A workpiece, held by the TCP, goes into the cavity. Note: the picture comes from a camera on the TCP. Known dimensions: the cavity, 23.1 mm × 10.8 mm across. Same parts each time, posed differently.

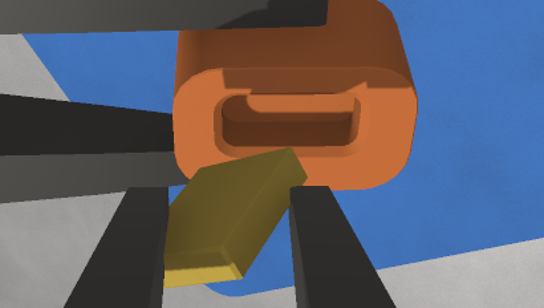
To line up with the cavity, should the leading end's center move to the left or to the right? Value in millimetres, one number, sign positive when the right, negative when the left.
7

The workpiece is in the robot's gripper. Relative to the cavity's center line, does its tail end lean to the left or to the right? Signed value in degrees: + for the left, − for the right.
25.7

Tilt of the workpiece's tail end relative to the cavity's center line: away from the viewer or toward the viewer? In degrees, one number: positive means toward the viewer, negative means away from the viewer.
3.0

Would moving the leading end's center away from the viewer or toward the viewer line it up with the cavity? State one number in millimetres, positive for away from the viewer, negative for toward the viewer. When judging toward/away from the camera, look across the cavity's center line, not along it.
2
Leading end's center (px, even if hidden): [253, 171]
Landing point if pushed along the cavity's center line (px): [251, 117]

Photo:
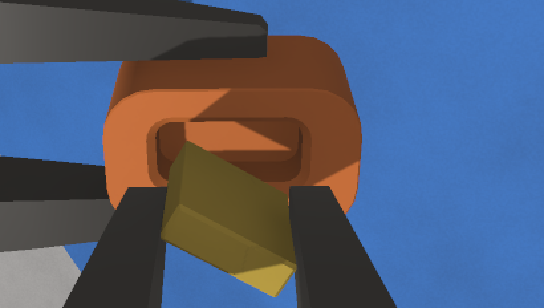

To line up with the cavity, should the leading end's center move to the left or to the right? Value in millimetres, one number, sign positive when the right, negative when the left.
0

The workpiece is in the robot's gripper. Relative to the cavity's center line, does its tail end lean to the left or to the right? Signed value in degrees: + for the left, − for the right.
0.1

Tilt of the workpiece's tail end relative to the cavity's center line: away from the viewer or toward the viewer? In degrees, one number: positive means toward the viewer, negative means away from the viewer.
5.8

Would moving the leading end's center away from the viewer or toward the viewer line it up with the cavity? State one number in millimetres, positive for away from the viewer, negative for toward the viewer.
-3
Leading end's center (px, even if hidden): [228, 181]
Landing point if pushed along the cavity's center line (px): [228, 170]

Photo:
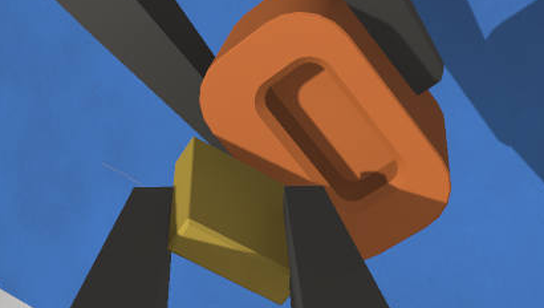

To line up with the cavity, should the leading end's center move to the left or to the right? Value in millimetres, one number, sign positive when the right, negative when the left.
13

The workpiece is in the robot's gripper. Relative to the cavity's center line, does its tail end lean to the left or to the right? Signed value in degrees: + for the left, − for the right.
-10.8

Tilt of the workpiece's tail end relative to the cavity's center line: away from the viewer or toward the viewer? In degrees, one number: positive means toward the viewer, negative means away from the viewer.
-1.1

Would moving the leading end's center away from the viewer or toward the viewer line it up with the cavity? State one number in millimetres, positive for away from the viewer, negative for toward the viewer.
-10
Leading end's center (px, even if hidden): [234, 175]
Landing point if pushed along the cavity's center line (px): [236, 170]
